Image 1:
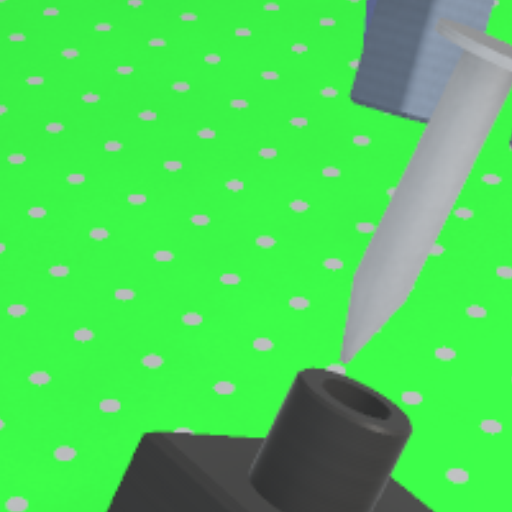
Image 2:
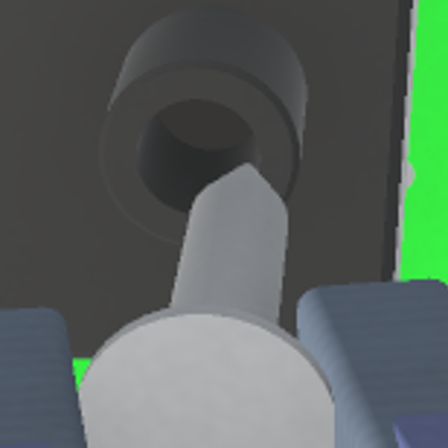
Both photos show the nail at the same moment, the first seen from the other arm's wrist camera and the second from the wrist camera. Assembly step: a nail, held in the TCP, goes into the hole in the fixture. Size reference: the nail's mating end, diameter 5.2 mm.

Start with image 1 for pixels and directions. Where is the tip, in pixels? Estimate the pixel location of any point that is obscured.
(343, 361)
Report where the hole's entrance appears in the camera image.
(356, 398)
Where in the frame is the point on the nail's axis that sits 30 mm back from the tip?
(487, 70)
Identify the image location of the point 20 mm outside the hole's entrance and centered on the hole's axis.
(451, 206)
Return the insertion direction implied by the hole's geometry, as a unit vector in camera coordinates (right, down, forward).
[-0.39, 0.89, 0.23]
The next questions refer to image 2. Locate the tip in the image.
(247, 169)
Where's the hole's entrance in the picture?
(197, 157)
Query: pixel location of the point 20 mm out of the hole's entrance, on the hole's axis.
(166, 298)
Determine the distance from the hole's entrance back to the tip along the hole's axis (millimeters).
2.2 mm
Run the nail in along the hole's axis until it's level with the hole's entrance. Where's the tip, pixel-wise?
(249, 156)
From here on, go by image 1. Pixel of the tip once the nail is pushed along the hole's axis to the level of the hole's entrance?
(333, 381)
